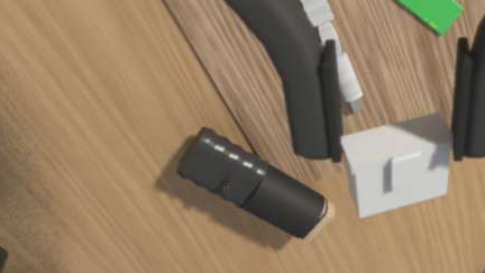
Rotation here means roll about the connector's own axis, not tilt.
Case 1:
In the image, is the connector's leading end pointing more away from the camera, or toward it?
Away
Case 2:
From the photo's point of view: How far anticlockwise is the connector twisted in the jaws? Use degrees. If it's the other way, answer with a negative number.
19
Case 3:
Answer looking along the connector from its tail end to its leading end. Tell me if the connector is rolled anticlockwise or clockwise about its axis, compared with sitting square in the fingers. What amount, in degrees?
Anticlockwise, 19°
